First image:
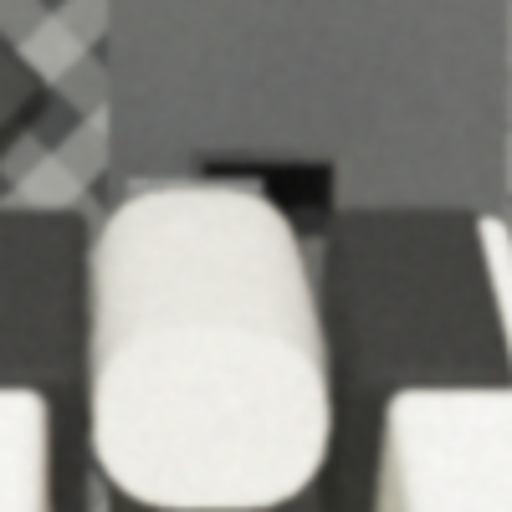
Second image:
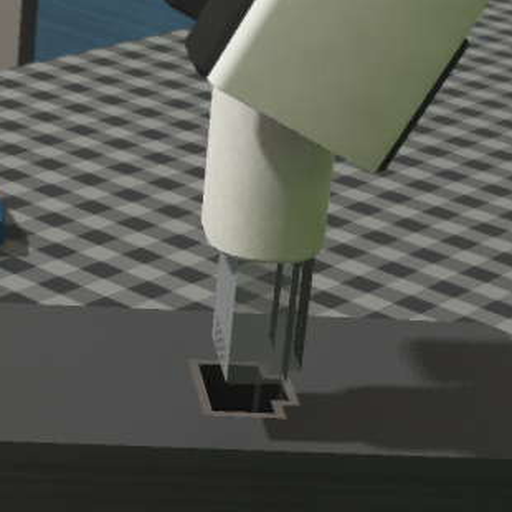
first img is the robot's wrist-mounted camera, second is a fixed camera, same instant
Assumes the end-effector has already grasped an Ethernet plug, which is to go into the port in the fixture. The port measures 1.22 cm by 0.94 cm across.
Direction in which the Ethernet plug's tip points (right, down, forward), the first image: [0.02, -0.08, 1.00]
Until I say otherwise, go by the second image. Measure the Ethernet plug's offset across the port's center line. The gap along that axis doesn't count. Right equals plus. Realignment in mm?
-1.0 mm
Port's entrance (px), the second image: (235, 388)
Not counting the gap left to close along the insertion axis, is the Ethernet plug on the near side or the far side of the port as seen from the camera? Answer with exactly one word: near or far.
near
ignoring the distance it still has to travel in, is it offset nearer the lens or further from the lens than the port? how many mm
nearer the lens, 7.2 mm
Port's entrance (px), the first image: (268, 199)
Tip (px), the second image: (248, 361)
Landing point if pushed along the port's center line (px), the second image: (240, 417)
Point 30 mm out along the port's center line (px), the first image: (300, 315)
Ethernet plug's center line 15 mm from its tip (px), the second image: (261, 236)
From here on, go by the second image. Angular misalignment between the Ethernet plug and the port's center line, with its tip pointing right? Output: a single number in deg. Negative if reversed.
1
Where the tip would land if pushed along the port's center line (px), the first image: (190, 193)
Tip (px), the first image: (193, 216)
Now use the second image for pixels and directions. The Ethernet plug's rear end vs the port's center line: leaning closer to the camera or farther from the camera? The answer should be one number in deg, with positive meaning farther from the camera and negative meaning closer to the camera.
-1
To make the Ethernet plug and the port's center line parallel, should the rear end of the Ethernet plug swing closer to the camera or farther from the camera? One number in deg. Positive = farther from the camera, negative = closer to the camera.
1
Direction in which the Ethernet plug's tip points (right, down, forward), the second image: [-0.05, 0.90, 0.44]
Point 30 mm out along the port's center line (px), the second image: (267, 143)
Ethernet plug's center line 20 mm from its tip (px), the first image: (199, 287)
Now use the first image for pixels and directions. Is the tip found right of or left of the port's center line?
Left
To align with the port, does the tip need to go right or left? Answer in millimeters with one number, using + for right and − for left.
7.0
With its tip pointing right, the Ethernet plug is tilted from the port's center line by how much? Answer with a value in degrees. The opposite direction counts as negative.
0
